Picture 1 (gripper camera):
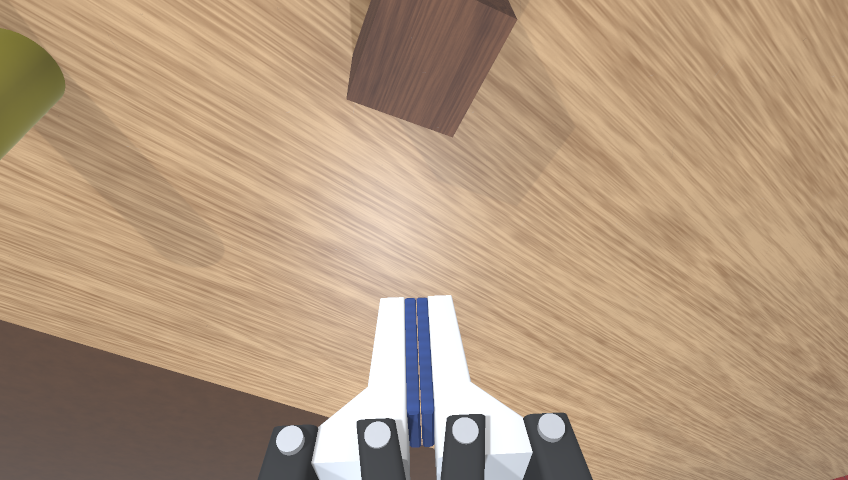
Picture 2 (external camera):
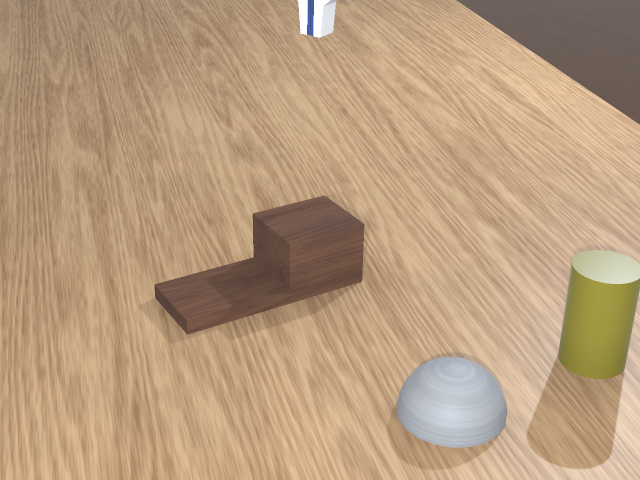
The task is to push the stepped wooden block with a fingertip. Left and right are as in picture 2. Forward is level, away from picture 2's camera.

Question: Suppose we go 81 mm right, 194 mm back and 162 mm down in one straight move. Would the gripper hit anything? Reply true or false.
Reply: false
